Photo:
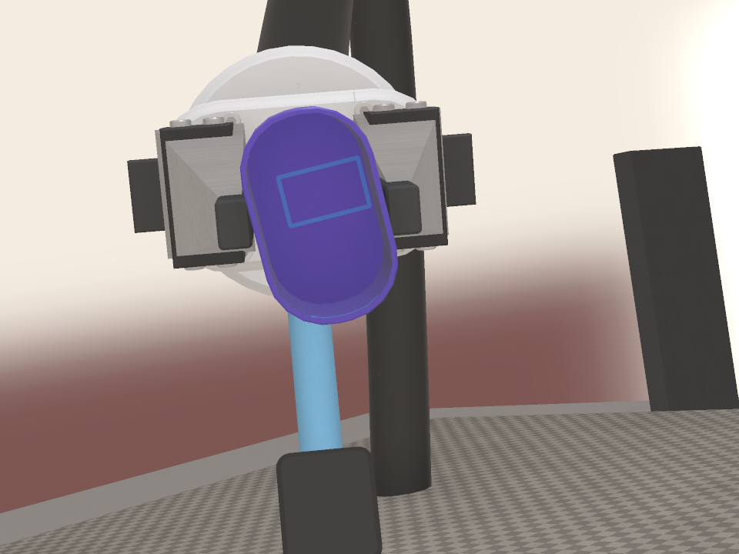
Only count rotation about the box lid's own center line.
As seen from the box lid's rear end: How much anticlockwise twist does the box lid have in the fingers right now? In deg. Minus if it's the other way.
-10
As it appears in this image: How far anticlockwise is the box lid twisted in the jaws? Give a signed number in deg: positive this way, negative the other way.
10
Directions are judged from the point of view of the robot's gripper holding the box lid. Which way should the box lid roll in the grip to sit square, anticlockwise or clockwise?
Anticlockwise
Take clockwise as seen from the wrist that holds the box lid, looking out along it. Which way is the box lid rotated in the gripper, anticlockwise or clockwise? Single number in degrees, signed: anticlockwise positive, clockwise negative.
-10
